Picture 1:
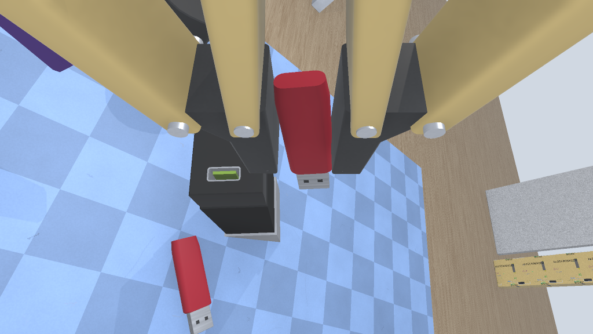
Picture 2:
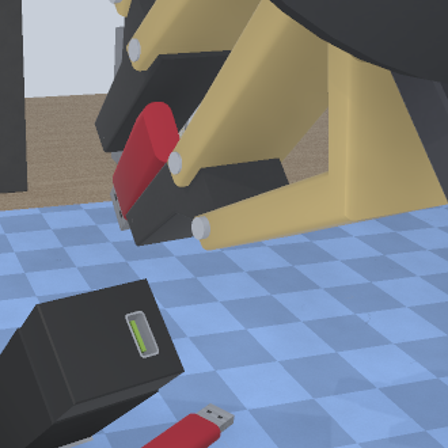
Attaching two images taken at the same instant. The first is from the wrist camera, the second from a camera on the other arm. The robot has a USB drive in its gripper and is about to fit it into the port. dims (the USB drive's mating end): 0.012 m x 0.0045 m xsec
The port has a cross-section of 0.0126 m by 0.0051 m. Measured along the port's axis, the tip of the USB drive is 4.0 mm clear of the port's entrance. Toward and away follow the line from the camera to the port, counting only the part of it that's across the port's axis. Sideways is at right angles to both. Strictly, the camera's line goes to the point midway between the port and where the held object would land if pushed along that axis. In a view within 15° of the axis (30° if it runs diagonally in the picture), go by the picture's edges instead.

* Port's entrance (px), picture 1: (223, 173)
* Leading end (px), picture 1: (314, 184)
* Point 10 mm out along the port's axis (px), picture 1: (218, 164)
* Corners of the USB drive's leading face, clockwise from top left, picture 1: (299, 180), (329, 179), (329, 188), (299, 189)
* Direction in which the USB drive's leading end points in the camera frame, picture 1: [0.12, 0.60, 0.79]
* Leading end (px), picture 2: (122, 210)
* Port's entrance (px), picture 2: (142, 334)
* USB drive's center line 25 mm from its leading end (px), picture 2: (139, 177)
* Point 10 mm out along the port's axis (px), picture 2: (156, 321)
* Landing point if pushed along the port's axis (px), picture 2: (117, 217)
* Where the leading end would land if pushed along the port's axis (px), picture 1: (313, 187)
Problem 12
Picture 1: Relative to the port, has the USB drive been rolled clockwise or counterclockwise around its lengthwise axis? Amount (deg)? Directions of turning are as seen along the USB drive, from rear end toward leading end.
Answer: 3° clockwise
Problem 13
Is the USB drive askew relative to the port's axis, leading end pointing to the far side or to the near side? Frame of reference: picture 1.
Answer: Near side
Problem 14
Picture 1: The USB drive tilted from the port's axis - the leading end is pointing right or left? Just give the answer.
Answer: Right
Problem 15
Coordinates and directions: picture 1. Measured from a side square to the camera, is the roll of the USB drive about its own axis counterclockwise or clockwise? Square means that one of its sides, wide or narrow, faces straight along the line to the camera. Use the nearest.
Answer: Clockwise
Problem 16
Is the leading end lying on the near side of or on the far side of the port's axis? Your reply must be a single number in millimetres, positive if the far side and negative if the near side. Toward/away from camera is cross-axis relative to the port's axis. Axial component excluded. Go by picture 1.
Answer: -13.8
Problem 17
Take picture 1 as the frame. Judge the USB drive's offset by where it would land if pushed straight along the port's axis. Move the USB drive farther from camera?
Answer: Yes
